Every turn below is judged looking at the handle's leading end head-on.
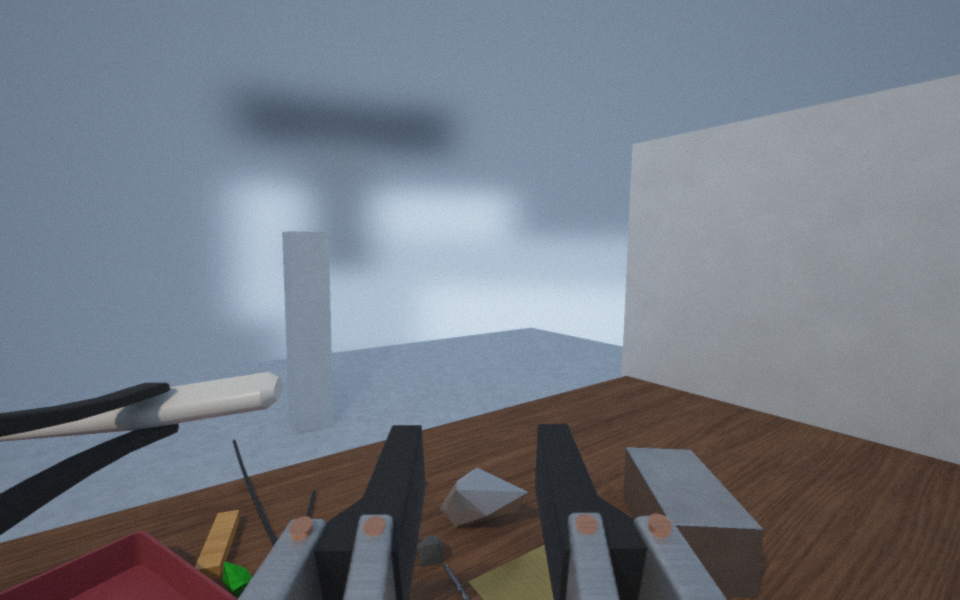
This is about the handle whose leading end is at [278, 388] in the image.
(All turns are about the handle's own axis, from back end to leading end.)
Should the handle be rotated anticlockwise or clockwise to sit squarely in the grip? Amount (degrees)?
26° clockwise
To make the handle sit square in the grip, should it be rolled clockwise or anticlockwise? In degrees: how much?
26° clockwise
